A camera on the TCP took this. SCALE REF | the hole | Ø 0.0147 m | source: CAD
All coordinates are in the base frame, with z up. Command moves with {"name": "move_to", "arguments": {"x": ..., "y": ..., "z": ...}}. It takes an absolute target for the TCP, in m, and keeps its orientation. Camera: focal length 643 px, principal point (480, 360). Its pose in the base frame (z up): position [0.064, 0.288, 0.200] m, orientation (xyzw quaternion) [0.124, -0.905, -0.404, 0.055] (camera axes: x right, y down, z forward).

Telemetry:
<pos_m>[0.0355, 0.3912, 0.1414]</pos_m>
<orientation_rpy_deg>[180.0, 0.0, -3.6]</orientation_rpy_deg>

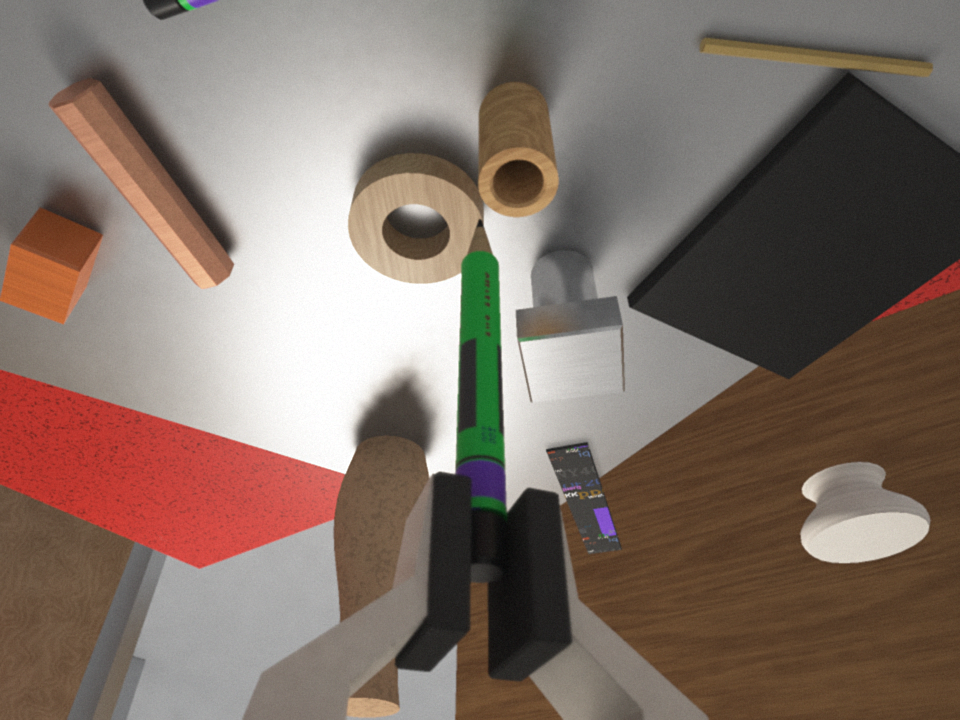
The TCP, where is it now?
[0.0355, 0.3912, 0.1414]
